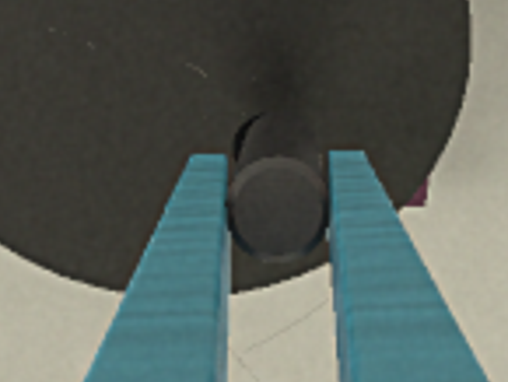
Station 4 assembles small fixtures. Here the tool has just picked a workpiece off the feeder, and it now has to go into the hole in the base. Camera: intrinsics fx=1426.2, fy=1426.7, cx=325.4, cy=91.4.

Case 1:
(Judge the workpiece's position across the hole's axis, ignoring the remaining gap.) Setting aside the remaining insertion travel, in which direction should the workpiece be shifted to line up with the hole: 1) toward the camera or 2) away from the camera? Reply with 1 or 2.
2

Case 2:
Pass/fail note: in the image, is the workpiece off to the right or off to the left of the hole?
Off to the right

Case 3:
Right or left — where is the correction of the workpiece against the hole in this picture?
Left

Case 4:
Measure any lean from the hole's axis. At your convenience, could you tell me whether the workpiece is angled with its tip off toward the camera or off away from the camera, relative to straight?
Away
